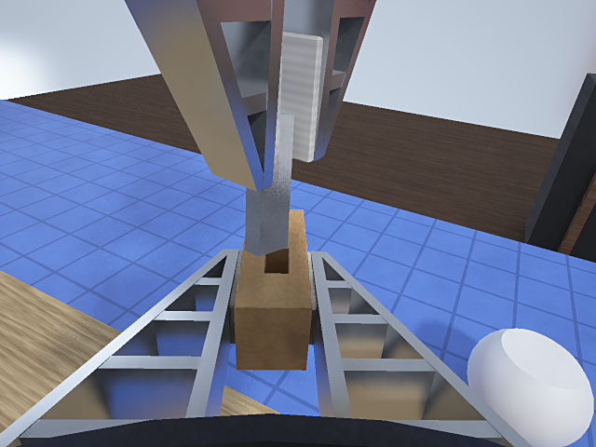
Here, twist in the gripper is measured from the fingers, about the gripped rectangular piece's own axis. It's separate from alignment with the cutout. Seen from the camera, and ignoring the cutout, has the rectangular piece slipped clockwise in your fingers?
Yes
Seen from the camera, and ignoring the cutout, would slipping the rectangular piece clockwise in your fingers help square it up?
No
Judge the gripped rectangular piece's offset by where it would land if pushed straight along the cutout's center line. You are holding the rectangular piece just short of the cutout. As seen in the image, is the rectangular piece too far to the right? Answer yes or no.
No
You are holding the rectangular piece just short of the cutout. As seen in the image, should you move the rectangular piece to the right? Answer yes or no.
Yes
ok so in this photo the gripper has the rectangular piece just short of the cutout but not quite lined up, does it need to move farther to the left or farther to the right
farther to the right
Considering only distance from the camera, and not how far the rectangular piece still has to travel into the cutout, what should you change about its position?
Move it farther from the camera
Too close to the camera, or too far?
Too close.
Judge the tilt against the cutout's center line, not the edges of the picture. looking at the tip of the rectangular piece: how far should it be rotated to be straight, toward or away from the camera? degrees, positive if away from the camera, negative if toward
+14°
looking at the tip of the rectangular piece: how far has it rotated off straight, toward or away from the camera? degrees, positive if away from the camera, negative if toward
-14°
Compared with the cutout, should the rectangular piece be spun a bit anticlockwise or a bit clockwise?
anticlockwise
